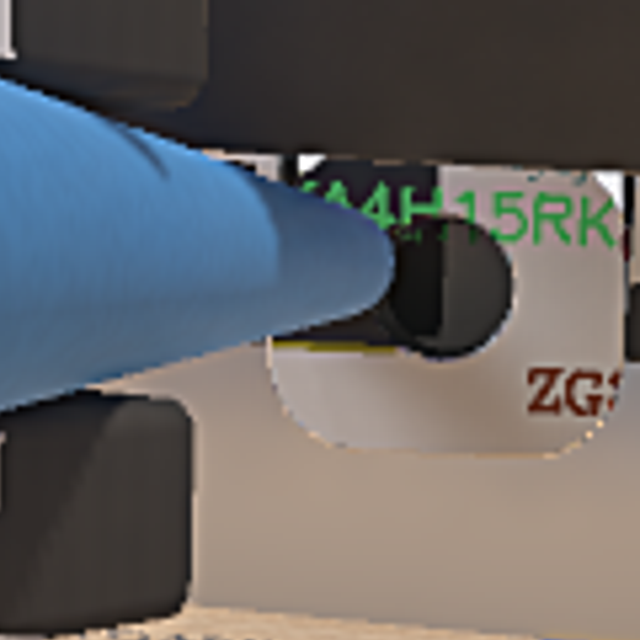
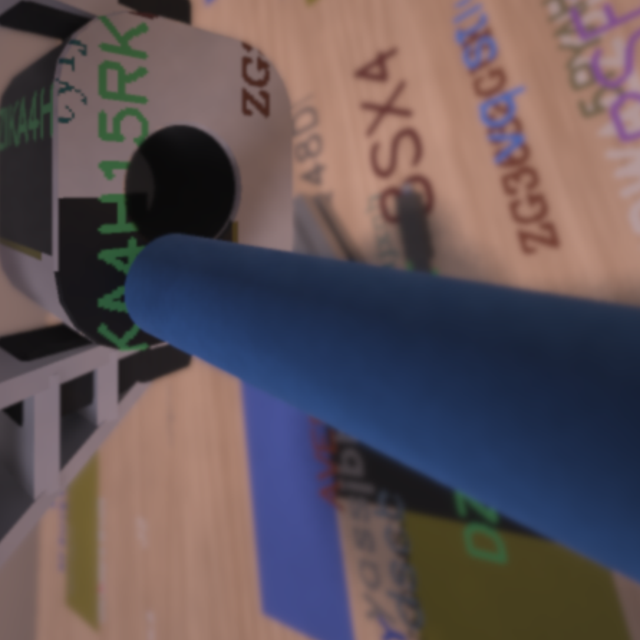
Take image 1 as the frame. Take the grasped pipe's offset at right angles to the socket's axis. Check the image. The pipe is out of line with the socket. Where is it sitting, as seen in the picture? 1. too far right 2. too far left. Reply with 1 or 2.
2
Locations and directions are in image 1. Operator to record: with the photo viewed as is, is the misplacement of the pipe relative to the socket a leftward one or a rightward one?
Leftward
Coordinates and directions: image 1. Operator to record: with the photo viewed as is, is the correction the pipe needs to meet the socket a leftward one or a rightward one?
Rightward
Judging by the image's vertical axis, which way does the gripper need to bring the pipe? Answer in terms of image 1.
Down
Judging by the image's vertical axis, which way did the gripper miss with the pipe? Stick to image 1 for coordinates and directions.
Up
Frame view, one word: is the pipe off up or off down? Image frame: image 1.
up
